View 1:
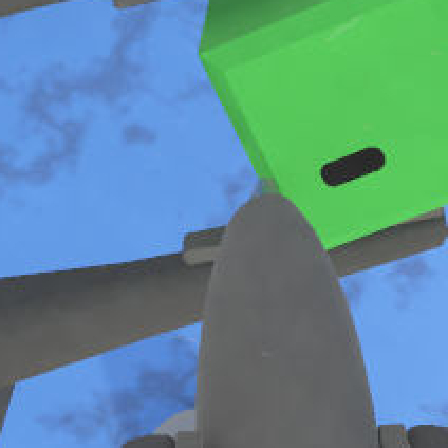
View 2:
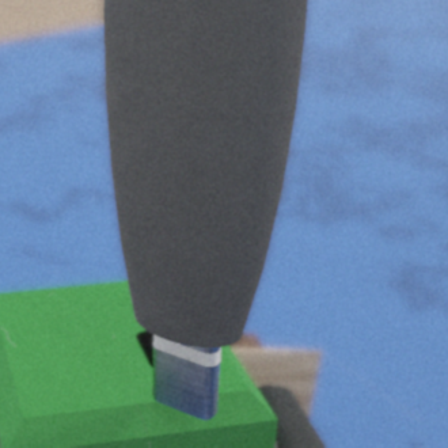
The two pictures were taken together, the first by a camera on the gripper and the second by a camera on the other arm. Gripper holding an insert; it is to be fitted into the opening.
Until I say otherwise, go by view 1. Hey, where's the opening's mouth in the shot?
[352, 166]

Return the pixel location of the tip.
[257, 202]

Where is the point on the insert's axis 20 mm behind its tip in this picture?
[268, 300]

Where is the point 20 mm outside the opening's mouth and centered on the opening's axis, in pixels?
[357, 264]

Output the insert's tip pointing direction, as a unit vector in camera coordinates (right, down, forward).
[-0.02, -0.34, 0.94]

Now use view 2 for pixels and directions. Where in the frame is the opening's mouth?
[155, 349]

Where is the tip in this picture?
[184, 405]

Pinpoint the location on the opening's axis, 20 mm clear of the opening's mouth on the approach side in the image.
[164, 162]

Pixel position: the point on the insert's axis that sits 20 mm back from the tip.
[193, 189]

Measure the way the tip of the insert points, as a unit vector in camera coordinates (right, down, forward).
[-0.01, 0.97, 0.23]

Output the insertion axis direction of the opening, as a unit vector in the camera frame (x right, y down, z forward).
[-0.01, 0.95, 0.32]

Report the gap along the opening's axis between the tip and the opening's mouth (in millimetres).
1.2 mm

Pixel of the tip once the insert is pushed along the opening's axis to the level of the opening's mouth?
[183, 416]

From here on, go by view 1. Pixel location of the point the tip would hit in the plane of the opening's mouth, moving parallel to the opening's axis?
[258, 197]

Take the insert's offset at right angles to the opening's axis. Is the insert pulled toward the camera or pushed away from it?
pushed

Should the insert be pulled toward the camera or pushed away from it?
pulled

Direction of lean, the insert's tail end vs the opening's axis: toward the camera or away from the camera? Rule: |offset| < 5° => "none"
none

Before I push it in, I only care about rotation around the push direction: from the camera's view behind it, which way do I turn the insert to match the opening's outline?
Clockwise

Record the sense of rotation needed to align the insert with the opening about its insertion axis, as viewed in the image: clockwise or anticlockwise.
clockwise

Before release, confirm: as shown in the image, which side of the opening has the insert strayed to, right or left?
Left

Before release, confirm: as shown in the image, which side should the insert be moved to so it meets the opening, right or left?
Right

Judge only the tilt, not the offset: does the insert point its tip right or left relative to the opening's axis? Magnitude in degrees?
left, 5°

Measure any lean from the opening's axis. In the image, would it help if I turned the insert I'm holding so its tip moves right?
Yes
